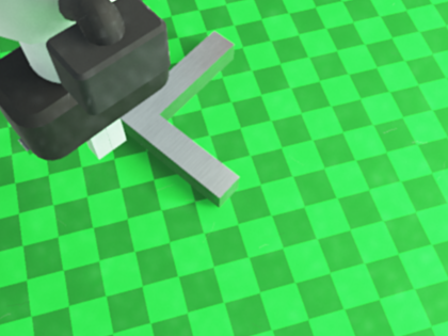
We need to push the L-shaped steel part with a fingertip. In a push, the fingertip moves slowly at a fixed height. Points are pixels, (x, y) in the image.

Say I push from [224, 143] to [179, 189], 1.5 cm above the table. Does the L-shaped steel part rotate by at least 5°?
Yes
